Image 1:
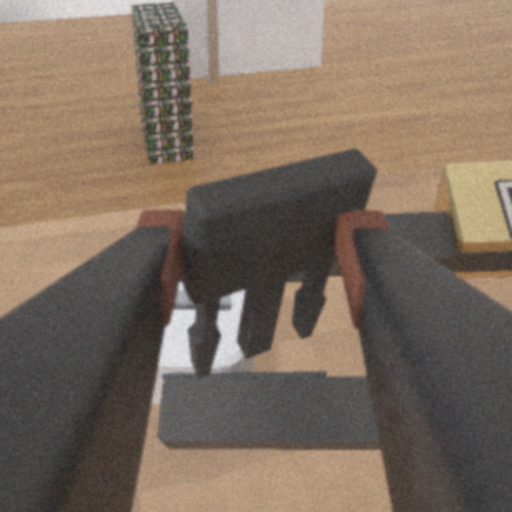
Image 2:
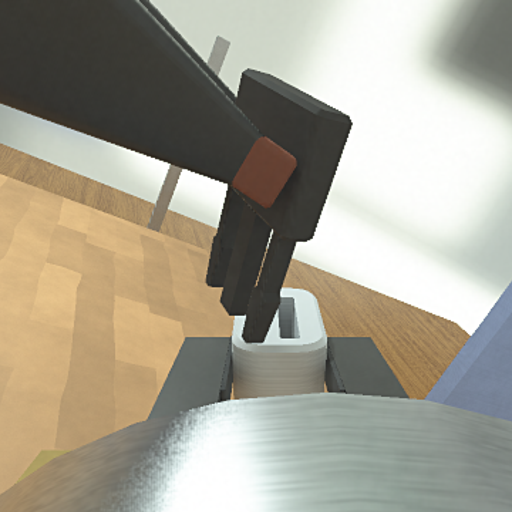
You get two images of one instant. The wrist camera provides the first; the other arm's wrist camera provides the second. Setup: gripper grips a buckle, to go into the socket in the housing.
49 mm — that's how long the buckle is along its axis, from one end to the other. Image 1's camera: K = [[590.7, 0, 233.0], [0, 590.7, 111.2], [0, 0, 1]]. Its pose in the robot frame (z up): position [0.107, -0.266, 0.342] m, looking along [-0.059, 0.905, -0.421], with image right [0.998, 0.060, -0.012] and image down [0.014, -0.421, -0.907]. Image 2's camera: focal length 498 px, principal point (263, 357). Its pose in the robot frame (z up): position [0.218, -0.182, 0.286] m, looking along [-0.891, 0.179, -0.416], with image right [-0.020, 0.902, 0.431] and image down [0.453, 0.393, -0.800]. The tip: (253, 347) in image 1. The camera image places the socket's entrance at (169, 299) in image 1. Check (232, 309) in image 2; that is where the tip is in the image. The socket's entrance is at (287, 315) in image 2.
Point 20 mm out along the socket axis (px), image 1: (158, 264)
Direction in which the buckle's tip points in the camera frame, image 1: [-0.10, 0.82, 0.57]
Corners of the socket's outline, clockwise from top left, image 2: (277, 297), (293, 297), (300, 338), (279, 338)
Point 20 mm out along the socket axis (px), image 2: (289, 247)
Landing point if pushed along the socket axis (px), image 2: (233, 347)
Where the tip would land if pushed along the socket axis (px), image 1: (253, 361)
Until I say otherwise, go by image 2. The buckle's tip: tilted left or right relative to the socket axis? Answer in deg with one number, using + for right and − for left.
-16
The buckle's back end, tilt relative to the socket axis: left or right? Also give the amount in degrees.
Right, 16 deg
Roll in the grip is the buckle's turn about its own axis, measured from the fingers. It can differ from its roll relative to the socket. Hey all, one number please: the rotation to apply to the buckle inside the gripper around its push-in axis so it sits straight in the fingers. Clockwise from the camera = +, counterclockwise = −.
27°
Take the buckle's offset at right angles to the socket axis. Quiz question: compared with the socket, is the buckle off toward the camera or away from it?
Toward it
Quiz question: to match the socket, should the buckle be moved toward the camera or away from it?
Away from it
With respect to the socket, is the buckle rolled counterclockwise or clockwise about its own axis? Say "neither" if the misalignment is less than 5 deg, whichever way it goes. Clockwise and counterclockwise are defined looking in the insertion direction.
Counterclockwise
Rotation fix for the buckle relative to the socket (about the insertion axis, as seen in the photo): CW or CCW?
CW
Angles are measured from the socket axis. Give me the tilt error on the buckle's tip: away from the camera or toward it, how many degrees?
Away from the camera, 8°
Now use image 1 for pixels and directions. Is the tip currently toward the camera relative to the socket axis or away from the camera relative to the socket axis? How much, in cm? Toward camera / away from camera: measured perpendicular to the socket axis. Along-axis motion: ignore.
Toward, 1.91 cm
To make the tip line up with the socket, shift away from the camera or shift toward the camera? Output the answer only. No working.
Away
